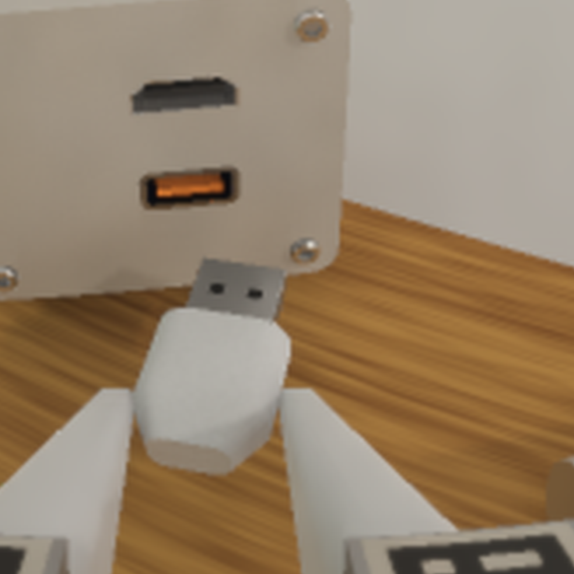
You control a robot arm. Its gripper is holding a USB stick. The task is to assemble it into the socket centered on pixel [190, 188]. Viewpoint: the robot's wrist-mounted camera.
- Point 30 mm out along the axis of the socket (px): [212, 342]

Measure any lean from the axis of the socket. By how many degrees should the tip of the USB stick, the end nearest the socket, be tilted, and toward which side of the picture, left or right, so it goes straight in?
20° to the left

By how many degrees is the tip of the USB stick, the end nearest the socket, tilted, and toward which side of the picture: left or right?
20° to the right
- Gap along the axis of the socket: 13.0 mm
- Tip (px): [244, 273]
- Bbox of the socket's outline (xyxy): [145, 171, 233, 206]

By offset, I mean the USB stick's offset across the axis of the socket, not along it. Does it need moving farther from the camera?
No.

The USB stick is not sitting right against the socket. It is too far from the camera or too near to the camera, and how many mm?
Too far from the camera, by 6.2 mm.
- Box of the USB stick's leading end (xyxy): [202, 256, 287, 290]
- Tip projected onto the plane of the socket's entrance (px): [233, 212]
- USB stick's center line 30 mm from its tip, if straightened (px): [277, 445]
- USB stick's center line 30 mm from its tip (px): [192, 444]
